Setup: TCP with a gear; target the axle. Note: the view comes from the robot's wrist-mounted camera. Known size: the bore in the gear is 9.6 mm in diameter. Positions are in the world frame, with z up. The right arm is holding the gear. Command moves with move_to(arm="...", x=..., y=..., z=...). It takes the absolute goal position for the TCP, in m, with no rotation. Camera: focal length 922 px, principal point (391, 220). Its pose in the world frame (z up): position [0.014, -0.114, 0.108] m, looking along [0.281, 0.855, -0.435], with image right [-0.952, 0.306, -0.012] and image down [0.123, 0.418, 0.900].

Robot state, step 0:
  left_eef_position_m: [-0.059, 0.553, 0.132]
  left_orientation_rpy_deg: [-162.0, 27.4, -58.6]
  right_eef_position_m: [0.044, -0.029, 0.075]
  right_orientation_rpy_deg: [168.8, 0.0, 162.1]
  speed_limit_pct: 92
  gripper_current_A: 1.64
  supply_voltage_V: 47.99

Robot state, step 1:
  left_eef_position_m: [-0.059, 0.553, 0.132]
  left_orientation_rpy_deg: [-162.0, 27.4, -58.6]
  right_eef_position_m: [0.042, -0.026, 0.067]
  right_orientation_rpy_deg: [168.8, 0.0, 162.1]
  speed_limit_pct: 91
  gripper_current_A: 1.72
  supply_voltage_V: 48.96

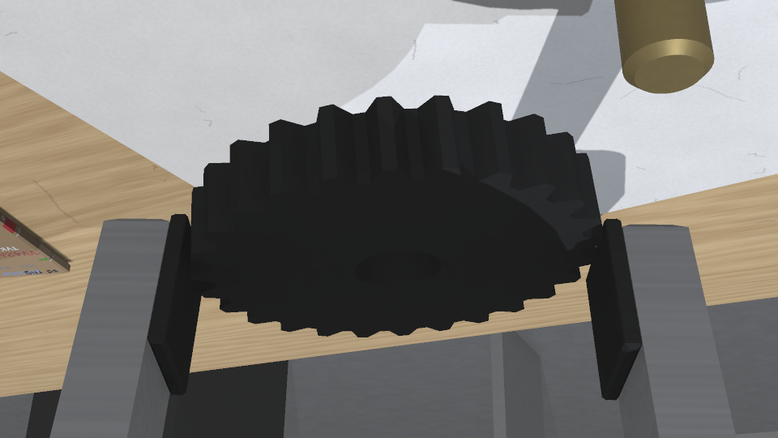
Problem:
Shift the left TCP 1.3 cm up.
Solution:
move_to(arm="left", x=-0.059, y=0.553, z=0.145)
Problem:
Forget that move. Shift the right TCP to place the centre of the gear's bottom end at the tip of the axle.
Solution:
move_to(arm="right", x=0.011, y=-0.028, z=0.057)
